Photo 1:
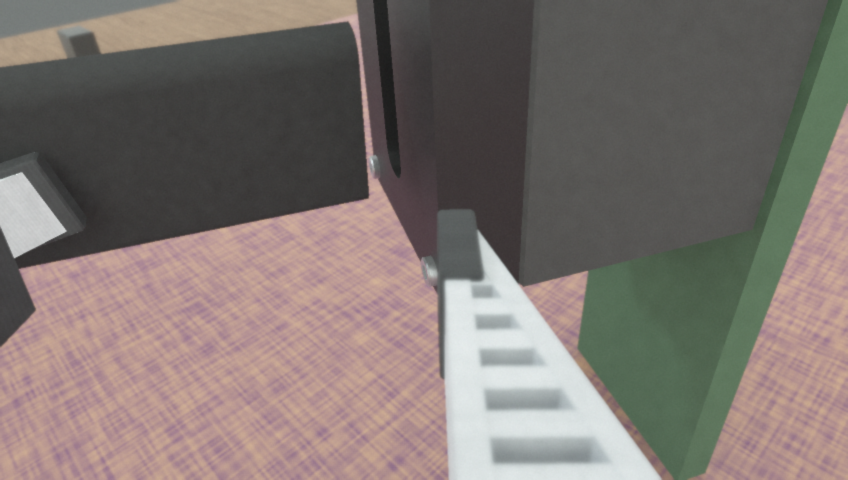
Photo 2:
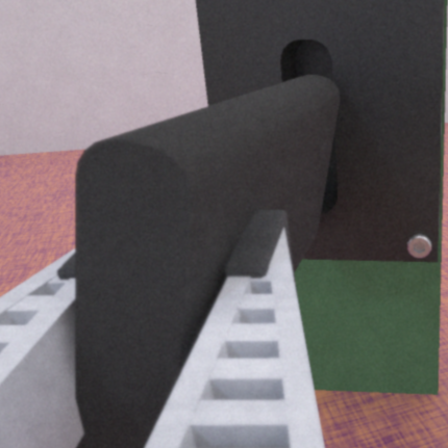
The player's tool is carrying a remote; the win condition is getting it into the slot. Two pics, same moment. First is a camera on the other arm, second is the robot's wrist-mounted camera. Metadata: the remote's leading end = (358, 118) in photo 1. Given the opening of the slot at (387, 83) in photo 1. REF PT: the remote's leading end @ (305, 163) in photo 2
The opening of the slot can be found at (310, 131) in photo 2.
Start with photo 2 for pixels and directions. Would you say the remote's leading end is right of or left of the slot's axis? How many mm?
right, 0.1 mm
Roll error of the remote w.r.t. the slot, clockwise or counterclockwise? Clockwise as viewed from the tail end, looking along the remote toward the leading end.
clockwise
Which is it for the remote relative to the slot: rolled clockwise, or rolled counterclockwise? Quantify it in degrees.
clockwise, 12°
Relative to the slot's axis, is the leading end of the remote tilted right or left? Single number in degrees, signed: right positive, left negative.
0
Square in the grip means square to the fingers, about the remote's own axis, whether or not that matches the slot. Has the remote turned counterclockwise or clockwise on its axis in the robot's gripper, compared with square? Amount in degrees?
clockwise, 12°
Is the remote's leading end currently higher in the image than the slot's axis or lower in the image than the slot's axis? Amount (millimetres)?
lower, 7.5 mm
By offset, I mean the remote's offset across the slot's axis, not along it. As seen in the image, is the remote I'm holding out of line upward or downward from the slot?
downward
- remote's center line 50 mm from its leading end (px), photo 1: (138, 156)
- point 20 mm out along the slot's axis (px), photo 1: (302, 96)
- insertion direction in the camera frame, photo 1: [0.95, -0.21, 0.21]
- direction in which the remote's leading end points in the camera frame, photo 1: [0.95, -0.21, 0.21]
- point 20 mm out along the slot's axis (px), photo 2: (292, 144)
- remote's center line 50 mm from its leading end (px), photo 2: (245, 224)
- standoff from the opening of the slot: 7.7 mm
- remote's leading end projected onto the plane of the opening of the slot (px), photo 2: (311, 157)
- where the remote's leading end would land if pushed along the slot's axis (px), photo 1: (389, 113)
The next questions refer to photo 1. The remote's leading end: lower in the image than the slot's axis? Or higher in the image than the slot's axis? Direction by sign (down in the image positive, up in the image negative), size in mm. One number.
7.0
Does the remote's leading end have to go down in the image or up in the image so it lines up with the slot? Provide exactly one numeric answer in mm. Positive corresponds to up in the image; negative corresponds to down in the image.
7.0
